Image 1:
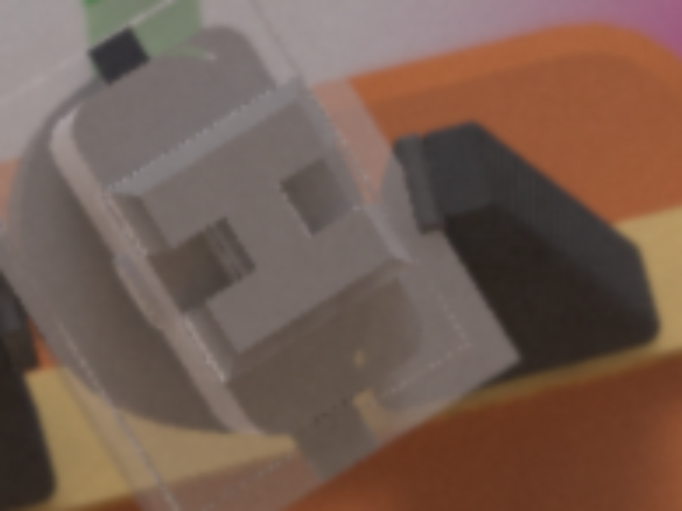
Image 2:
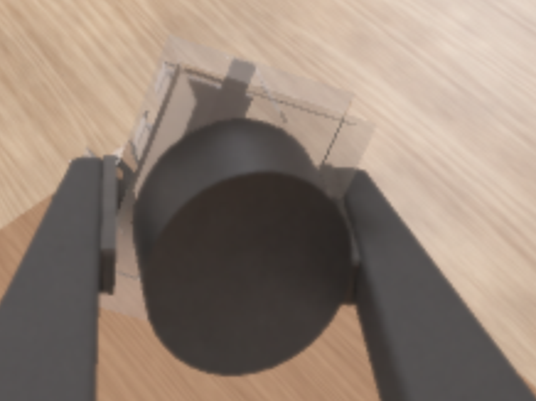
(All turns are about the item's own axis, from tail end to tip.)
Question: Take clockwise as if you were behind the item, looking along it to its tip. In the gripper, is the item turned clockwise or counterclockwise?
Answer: Clockwise
